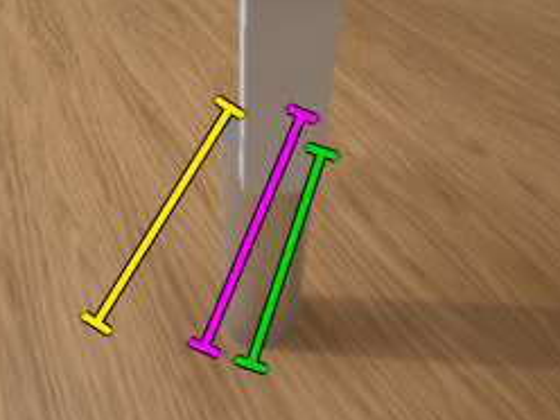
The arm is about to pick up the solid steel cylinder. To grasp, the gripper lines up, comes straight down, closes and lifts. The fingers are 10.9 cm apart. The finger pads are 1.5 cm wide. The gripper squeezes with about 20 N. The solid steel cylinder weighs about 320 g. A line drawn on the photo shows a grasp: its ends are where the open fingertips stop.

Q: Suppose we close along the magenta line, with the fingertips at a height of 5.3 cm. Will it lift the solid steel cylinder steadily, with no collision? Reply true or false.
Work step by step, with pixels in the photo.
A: Open fingertips: (204, 347) and (302, 114)
Way in: clear.
The fingers overlap it by 2.4 cm from their tips.
Width at the pads: 2.5 cm
Once gripped, the pads press on it head-on.
Weight: about 320 g
Center of mass: (265, 237), 0.0 cm horizontally from the middle of where it's gripped
The pads can hold that.
Answer: true
